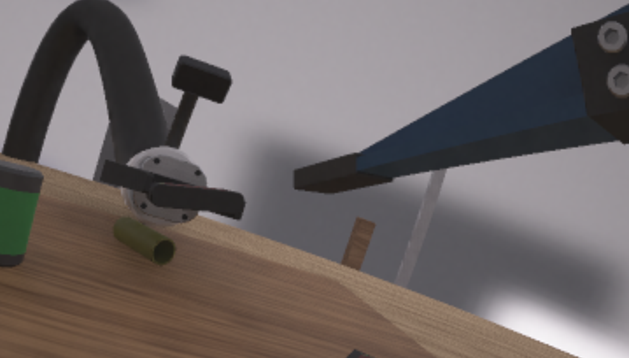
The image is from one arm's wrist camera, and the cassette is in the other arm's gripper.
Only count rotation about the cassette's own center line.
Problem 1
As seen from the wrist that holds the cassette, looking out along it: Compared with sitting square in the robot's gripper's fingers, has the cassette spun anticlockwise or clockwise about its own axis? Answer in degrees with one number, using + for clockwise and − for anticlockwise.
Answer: 11

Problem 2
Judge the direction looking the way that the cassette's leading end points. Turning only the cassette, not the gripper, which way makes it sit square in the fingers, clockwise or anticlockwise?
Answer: anticlockwise

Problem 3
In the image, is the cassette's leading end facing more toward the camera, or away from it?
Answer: toward
